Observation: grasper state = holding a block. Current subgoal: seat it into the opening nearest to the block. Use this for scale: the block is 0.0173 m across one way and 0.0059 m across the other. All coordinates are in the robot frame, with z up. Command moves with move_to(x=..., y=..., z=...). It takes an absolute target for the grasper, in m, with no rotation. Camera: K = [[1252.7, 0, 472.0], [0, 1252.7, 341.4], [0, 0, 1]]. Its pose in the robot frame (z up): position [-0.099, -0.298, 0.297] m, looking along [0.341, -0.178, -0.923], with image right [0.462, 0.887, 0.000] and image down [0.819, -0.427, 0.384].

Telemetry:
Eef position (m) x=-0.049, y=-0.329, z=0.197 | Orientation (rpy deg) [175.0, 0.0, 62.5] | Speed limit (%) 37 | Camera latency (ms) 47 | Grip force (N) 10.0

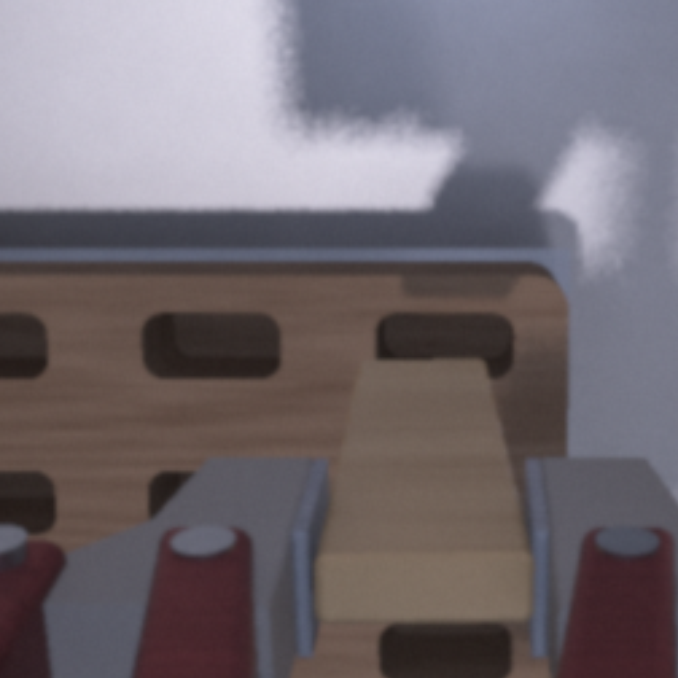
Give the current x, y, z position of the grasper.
x=-0.049, y=-0.329, z=0.197
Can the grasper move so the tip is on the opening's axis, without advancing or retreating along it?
move_to(x=-0.048, y=-0.327, z=0.197)
